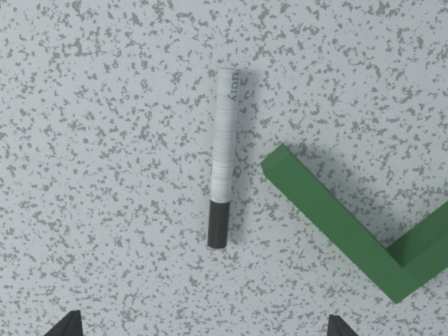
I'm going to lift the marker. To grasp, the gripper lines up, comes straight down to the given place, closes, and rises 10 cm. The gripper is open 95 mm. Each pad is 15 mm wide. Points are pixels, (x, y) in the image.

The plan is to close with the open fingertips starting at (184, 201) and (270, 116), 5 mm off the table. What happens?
It's held firmly, and lifts cleanly.
